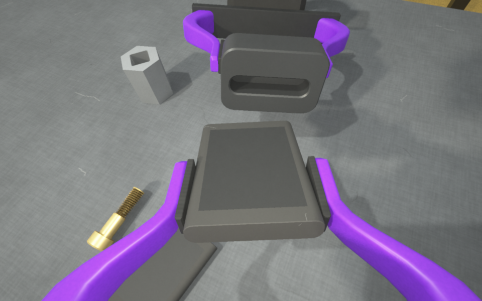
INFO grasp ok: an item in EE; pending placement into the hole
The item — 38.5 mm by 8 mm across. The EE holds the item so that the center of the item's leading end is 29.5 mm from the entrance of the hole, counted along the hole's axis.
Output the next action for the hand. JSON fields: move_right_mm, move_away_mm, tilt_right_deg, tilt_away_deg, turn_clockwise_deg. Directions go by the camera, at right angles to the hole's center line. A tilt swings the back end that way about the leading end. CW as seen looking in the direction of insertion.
{"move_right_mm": 11.8, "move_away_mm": -1.7, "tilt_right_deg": -3, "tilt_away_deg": 9, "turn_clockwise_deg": 6}
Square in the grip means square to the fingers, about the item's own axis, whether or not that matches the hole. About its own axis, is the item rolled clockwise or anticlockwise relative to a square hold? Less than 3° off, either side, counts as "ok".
ok
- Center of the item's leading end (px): (247, 129)
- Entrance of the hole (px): (269, 87)
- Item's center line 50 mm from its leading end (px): (253, 227)
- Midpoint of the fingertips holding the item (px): (250, 165)
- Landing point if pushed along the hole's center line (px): (246, 91)
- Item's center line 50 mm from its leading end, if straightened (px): (247, 241)
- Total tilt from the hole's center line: 9°
